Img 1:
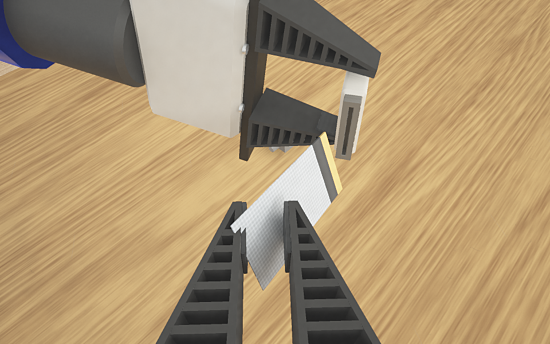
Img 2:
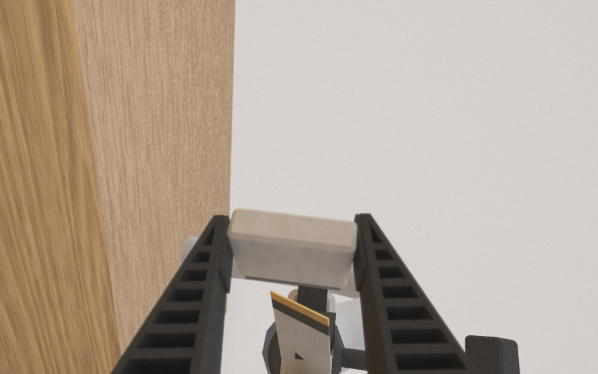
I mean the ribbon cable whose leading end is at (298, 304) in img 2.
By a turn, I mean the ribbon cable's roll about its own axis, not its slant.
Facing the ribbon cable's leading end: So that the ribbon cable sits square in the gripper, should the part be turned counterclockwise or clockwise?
counterclockwise

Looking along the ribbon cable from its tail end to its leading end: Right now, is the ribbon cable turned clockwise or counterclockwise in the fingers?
counterclockwise

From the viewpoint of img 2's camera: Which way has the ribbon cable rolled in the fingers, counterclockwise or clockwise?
clockwise

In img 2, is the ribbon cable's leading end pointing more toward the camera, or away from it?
toward
